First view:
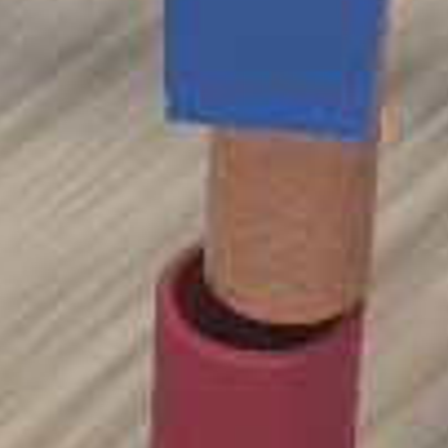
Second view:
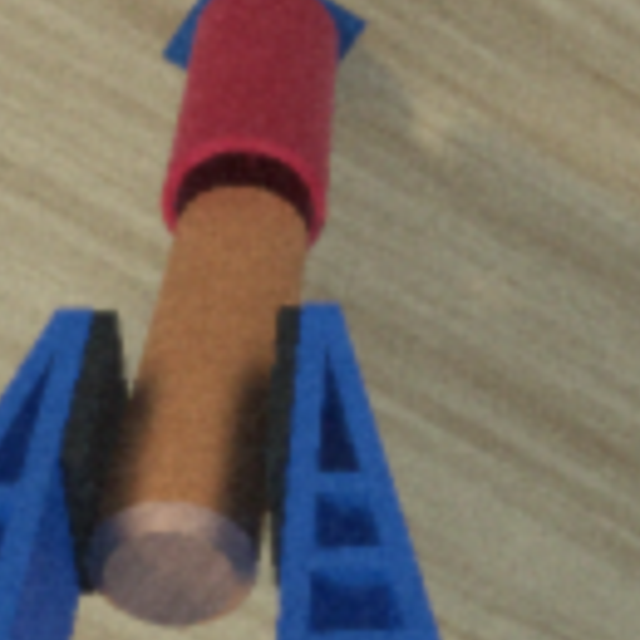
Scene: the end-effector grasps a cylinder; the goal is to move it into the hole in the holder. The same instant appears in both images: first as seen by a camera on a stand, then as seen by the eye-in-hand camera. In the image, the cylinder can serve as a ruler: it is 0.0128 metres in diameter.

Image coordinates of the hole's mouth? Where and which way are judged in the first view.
(260, 293)

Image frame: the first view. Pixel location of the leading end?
(286, 282)

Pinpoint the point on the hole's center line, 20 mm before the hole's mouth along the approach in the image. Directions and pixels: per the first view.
(272, 81)

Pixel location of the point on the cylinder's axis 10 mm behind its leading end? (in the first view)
(292, 181)

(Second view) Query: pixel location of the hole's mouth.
(244, 209)

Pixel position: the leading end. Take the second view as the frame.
(243, 233)

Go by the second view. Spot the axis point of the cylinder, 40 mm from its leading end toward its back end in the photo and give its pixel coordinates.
(184, 510)

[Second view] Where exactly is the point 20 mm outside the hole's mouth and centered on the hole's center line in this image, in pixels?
(227, 330)

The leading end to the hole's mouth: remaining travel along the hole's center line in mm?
1.3 mm

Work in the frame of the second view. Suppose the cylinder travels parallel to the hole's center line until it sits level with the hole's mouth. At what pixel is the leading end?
(244, 226)

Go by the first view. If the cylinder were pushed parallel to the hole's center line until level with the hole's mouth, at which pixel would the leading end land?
(286, 295)

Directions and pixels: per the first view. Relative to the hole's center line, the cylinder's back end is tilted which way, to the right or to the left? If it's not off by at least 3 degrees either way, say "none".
none

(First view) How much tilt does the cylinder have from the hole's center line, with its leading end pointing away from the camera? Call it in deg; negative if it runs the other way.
2.4

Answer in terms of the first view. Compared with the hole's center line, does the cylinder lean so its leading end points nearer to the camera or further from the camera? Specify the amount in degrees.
further, 2.4 degrees

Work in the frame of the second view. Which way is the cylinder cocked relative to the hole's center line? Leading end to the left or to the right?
right

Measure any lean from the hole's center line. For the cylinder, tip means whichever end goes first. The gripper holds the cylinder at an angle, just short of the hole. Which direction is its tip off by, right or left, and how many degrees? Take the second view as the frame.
Right, 2.4 degrees
